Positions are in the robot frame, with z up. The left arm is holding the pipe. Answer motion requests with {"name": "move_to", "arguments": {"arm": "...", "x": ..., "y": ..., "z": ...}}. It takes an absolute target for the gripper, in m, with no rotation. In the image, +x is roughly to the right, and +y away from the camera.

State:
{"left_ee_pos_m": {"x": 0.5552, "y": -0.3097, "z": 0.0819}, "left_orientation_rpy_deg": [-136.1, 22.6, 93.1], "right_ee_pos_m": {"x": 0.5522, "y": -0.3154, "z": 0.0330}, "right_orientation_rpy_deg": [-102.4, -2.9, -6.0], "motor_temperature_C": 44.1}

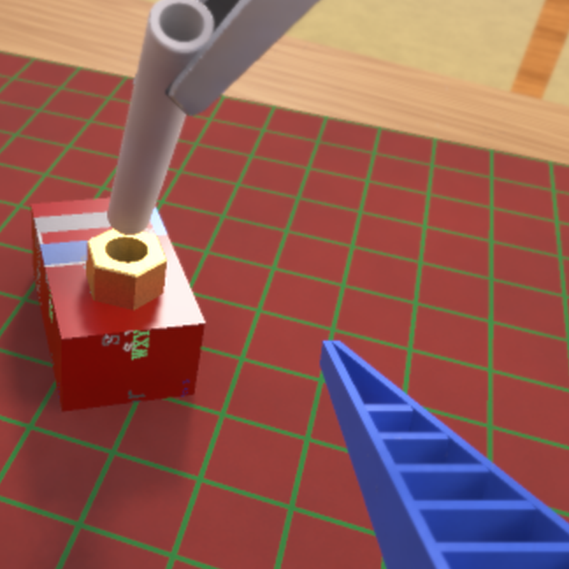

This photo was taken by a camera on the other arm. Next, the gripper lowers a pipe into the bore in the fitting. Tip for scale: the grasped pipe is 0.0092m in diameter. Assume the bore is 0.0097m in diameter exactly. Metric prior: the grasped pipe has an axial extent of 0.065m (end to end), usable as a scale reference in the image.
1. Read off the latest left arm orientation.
[-136.1, 22.6, 93.1]
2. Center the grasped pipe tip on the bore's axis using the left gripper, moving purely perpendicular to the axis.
{"name": "move_to", "arguments": {"arm": "left", "x": 0.5552, "y": -0.3097, "z": 0.0819}}
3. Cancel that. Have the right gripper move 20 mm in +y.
{"name": "move_to", "arguments": {"arm": "right", "x": 0.5522, "y": -0.2954, "z": 0.0330}}
